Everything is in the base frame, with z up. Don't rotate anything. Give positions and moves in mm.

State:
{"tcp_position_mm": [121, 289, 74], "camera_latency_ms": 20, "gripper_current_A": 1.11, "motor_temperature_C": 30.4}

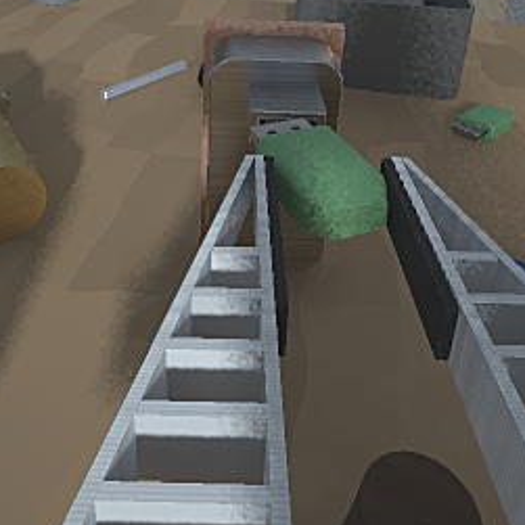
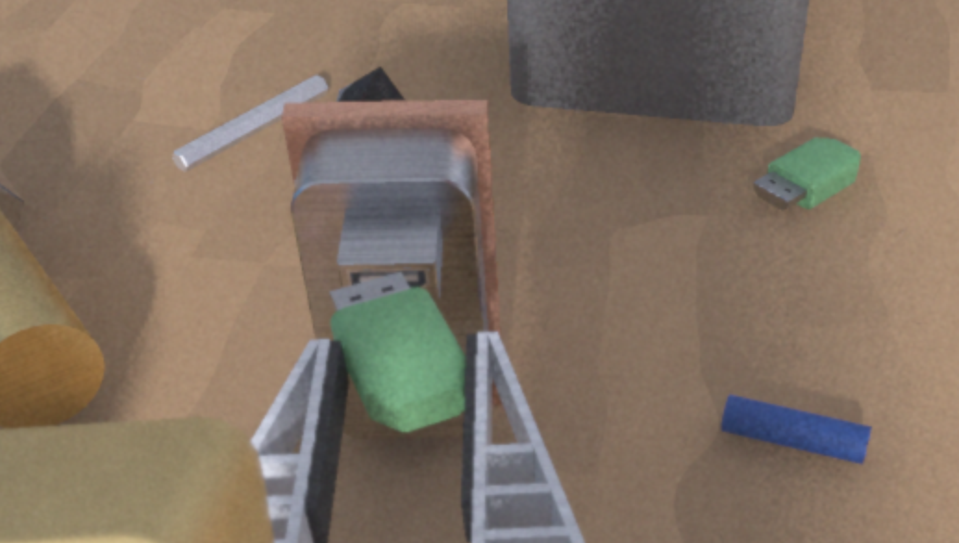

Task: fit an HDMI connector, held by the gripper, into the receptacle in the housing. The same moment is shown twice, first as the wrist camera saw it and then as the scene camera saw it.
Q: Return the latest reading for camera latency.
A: 20 ms
